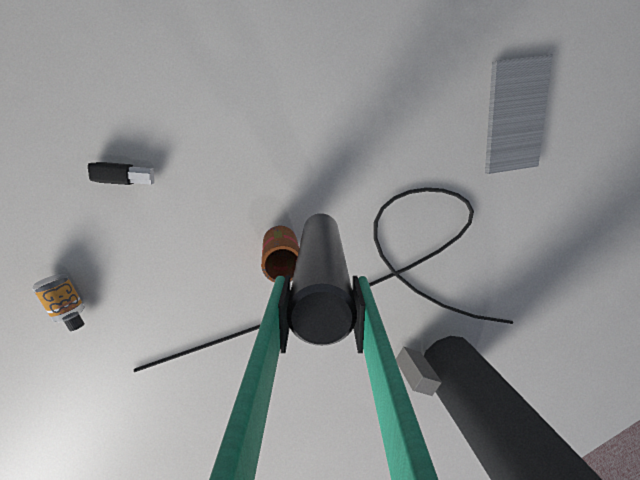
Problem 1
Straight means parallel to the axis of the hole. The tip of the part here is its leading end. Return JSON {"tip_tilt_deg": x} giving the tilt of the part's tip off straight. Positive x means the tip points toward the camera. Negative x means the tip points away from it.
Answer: {"tip_tilt_deg": -3}

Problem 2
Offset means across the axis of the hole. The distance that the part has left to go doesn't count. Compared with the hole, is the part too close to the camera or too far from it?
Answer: Too close

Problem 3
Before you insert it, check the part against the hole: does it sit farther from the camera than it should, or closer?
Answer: Closer

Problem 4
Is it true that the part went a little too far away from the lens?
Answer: No

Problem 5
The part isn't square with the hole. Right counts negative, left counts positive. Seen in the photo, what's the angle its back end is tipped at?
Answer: 9°

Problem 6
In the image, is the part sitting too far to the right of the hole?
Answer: Yes

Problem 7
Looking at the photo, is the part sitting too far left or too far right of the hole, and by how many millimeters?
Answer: Too far right, 33.6 mm
